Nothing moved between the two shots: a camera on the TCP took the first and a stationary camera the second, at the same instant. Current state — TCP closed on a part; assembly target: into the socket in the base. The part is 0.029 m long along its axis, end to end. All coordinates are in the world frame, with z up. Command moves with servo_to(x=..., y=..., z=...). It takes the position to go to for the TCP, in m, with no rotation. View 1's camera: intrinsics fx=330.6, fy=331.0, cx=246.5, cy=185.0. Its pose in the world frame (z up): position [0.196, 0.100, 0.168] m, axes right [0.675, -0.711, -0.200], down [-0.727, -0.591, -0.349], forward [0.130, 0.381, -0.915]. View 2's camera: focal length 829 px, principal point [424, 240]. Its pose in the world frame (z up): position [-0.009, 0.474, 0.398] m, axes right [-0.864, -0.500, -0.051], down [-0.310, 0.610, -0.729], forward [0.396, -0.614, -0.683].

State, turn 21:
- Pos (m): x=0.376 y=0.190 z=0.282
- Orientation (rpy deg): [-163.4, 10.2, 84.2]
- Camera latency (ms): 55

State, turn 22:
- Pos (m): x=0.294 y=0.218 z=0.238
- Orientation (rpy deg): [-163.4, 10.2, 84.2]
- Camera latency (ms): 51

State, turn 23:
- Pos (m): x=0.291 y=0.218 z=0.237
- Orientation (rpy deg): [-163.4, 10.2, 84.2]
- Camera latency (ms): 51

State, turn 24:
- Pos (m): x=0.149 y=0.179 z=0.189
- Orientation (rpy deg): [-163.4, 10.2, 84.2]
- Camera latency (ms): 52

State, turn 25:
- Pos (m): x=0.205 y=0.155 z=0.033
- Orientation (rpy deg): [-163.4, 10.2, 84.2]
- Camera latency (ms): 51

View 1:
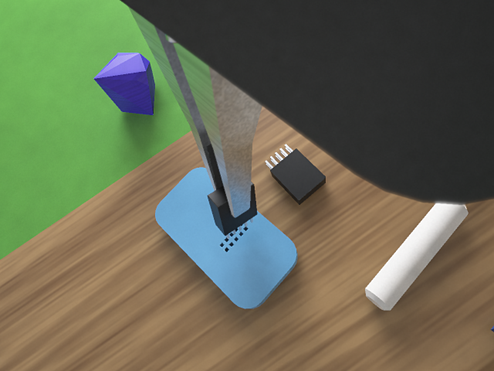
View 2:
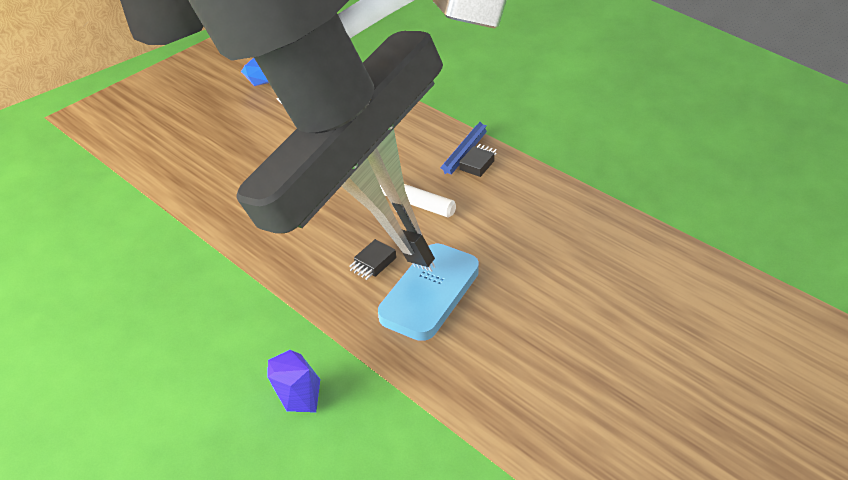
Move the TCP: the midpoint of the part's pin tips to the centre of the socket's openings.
servo_to(x=0.200, y=0.156, z=0.026)
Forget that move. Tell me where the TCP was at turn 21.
x=0.376 y=0.190 z=0.282
